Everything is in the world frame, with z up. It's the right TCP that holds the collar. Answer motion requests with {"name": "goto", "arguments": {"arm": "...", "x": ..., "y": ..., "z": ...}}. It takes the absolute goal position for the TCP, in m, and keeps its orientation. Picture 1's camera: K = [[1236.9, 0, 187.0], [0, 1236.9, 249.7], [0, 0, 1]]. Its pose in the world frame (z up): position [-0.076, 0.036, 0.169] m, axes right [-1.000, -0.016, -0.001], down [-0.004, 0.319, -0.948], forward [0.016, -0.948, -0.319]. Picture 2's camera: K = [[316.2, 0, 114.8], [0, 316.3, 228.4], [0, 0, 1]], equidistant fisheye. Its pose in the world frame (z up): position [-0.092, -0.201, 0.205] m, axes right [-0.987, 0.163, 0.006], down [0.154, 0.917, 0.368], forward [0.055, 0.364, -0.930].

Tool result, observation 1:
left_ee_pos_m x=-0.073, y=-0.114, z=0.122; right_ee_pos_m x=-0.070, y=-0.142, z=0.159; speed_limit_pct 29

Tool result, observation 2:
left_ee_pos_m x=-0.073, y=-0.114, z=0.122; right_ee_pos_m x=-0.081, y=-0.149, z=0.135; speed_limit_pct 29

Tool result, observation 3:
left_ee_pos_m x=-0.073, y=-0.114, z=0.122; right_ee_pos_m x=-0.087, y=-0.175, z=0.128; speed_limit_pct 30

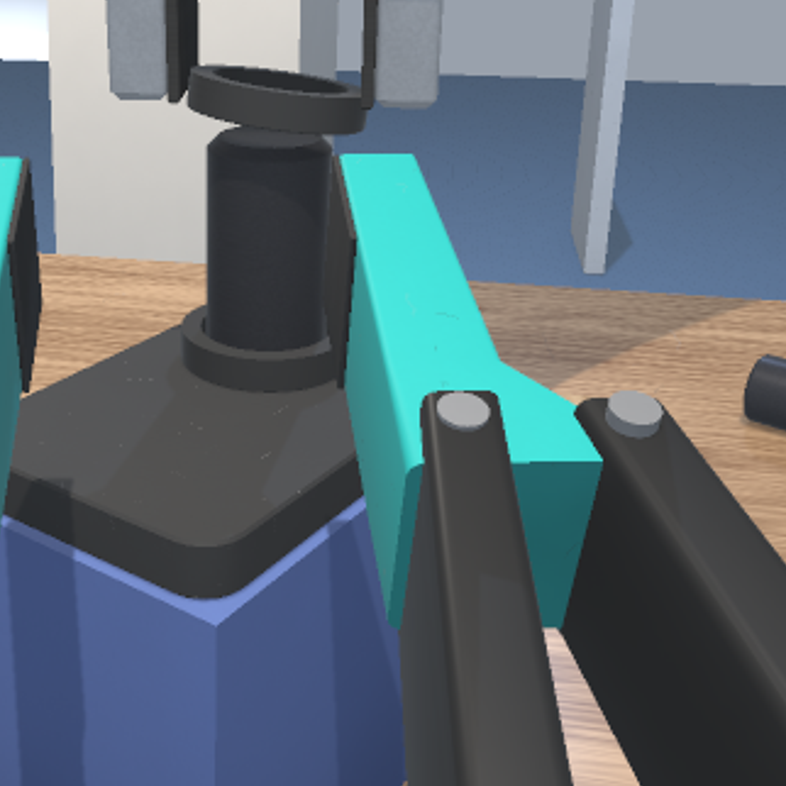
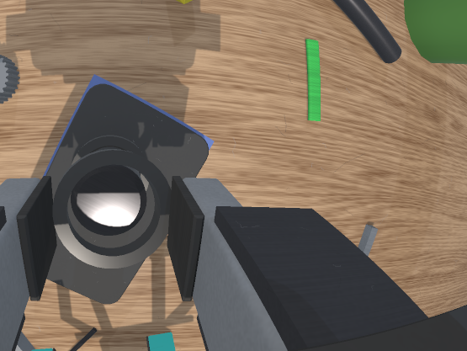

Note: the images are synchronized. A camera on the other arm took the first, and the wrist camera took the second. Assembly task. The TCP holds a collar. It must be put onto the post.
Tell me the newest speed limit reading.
30%
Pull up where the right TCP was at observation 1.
x=-0.070, y=-0.142, z=0.159
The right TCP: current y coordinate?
-0.175
